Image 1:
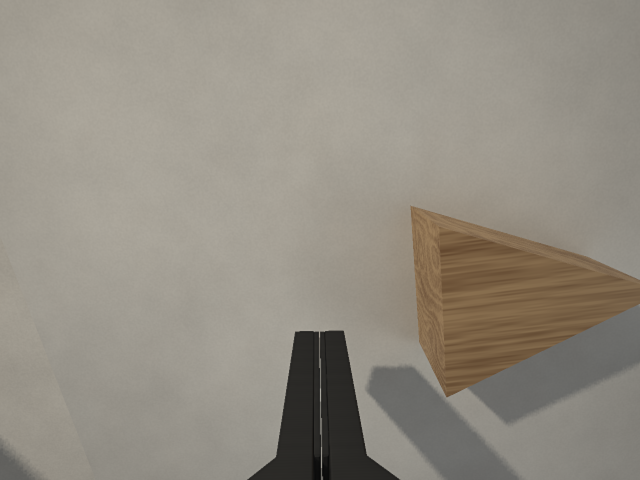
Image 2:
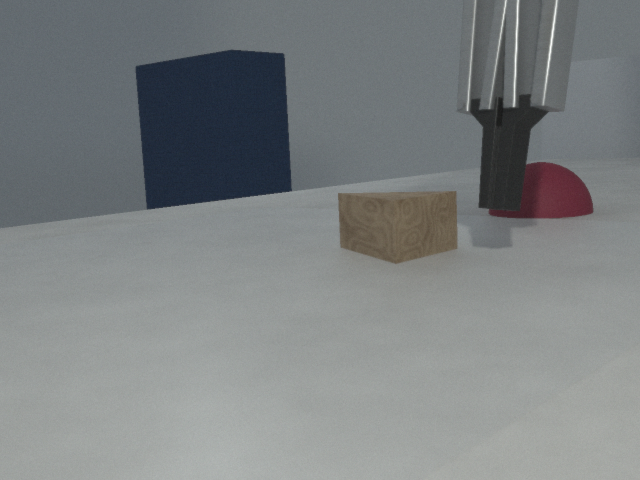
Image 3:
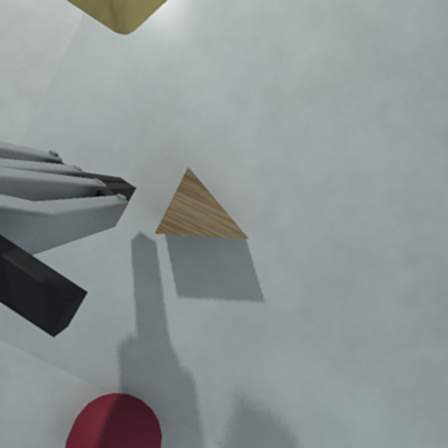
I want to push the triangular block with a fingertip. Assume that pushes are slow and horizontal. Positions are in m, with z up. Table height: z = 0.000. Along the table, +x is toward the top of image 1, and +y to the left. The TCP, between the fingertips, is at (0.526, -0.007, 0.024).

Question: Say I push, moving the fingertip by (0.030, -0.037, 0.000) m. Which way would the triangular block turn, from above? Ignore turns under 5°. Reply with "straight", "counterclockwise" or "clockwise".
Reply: clockwise

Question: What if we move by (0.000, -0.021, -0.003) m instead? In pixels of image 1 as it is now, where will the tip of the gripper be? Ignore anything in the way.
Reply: (386, 342)

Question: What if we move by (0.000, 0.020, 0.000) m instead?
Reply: (255, 348)

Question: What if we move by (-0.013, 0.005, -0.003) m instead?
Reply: (305, 378)

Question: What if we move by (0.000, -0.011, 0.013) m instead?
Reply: (360, 374)

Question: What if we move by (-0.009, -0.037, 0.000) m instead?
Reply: (439, 373)
